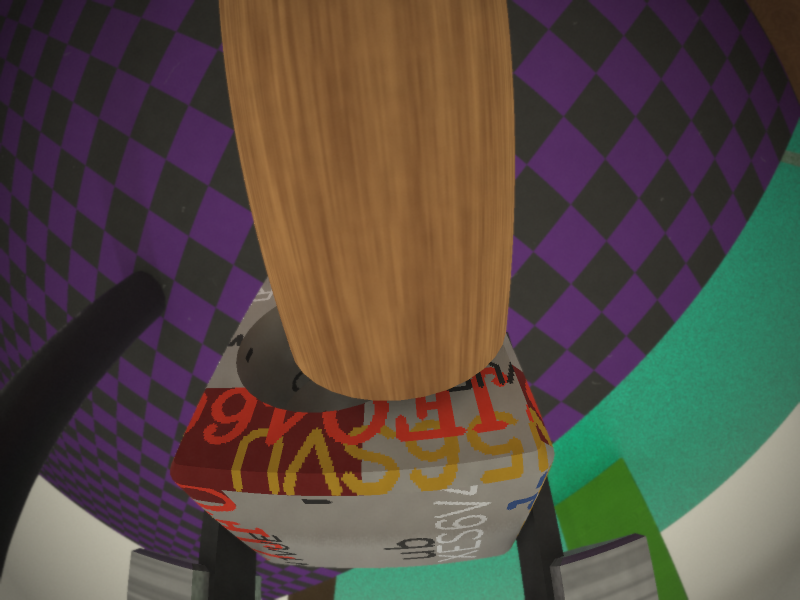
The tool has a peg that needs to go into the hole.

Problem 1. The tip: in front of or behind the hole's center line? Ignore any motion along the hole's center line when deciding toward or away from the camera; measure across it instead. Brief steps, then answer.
Tip at (396, 320), hole at (332, 333)
Gap along the axis ≈ 2.7 mm
Pushed straight in, it lands at (398, 334)
Its miss has a component of 14.8 px toward the viewer
Scale that way ≈ 3.83 px/mm
Offset = 14.8 / 3.83 = 3.9 mm
Answer: In front
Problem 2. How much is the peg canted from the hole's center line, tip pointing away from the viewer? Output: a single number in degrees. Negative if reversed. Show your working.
Tip at (396, 320)
30 mm back along its center line: (372, 104)
If it were straight, that would be at (367, 104)
The difference has a component of 0.6 px away from the viewer
At about 1.11 px/mm, that's 0.6 / 1.11 = 0.5 mm
Its back end leans asin(0.5 / 30) = 1° that way, so its tip points toward the viewer
Answer: -1
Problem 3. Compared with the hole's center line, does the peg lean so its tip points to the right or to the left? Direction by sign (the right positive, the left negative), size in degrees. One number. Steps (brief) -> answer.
Tip at (396, 320)
30 mm back along its center line: (372, 104)
If it were straight, that would be at (367, 104)
The difference has a component of 5.5 px to the right
At about 8.64 px/mm, that's 5.5 / 8.64 = 0.6 mm
Its back end leans asin(0.6 / 30) = 1° that way, so its tip points to the left
Answer: -1
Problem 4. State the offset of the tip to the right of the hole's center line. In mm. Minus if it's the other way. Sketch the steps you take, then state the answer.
Tip at (396, 320), hole at (332, 333)
Gap along the axis ≈ 2.7 mm
Pushed straight in, it lands at (398, 334)
Its miss has a component of 64.7 px to the right
Scale that way ≈ 6.44 px/mm
Offset = 64.7 / 6.44 = 10.0 mm
Answer: 10.0
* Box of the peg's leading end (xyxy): [291, 272, 505, 400]
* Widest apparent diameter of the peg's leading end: 216 px
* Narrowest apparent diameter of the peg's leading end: 126 px
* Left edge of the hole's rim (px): (237, 351)
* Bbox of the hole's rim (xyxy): [236, 282, 435, 412]
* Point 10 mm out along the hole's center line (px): (318, 278)
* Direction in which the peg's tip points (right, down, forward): [0.09, 0.86, 0.51]
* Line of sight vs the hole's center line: 55°
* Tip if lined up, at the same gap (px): (328, 319)
